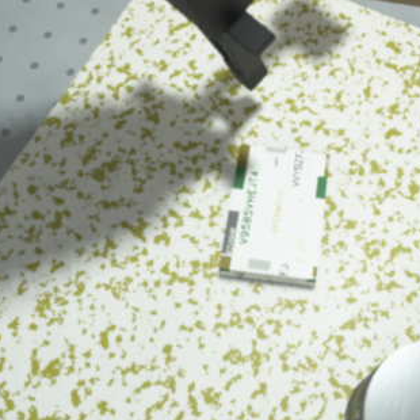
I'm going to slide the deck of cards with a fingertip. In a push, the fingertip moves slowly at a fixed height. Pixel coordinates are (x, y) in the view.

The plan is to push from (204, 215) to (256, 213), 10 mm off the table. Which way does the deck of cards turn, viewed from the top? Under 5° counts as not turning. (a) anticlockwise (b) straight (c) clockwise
b
